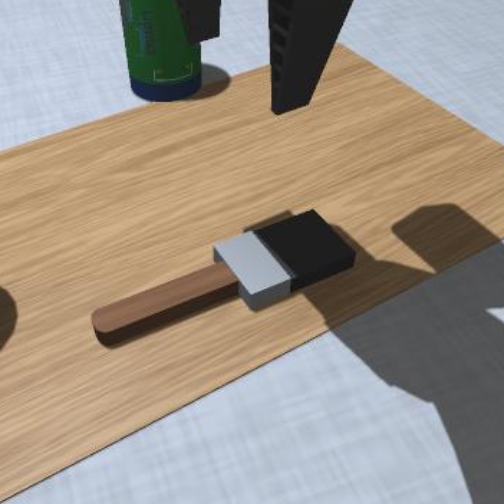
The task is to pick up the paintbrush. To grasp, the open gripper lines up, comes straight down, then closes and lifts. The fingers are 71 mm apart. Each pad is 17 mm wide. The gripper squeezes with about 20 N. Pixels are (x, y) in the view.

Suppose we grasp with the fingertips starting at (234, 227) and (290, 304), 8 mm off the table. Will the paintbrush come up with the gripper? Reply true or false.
true
